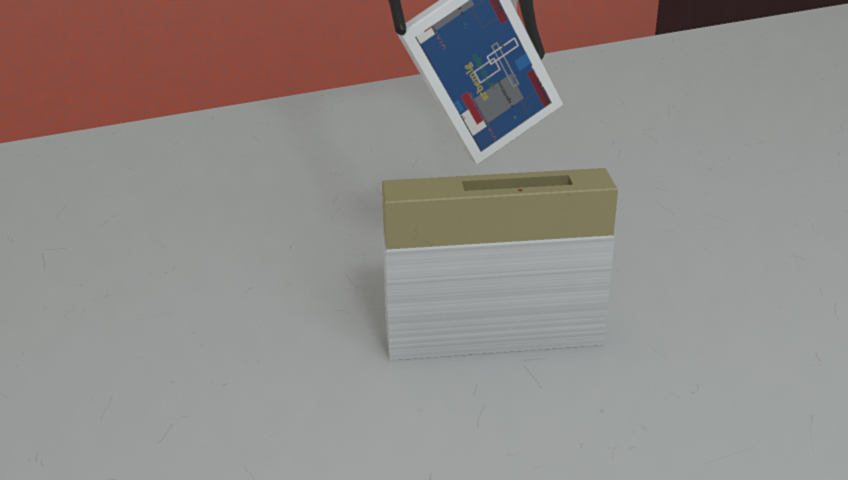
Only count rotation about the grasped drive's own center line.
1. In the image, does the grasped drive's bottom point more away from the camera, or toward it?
Away
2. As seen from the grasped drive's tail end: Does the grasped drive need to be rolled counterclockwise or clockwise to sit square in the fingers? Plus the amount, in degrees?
7 degrees counterclockwise
